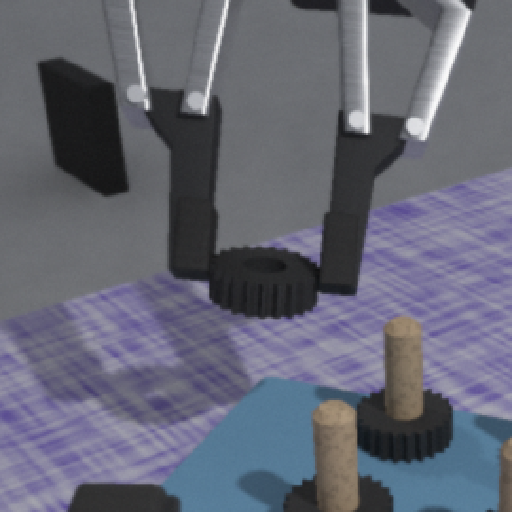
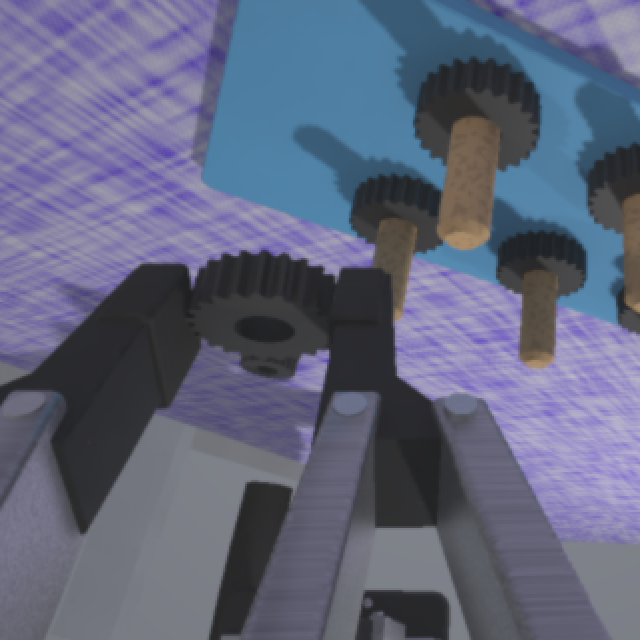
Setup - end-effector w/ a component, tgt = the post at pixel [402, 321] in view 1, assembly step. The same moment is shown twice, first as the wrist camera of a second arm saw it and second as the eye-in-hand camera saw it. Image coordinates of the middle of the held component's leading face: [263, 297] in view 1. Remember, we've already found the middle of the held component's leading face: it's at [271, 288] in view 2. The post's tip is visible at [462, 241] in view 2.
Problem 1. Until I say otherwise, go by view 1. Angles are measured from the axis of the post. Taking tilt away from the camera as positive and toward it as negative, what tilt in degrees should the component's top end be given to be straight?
-3.5°
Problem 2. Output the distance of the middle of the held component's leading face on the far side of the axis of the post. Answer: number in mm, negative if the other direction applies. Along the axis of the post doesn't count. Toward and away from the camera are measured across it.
-6.9
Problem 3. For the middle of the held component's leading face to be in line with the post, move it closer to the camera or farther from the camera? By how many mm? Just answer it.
6.9 mm farther
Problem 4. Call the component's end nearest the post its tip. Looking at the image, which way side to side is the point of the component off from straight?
Left
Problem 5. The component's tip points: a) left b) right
a
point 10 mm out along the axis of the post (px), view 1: [402, 288]
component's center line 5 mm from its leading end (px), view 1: [264, 280]
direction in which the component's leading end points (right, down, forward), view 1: [-0.12, 0.86, 0.49]
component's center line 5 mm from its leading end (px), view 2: [267, 310]
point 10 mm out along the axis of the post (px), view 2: [456, 283]
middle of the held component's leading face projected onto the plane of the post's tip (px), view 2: [286, 238]
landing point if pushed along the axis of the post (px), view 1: [266, 338]
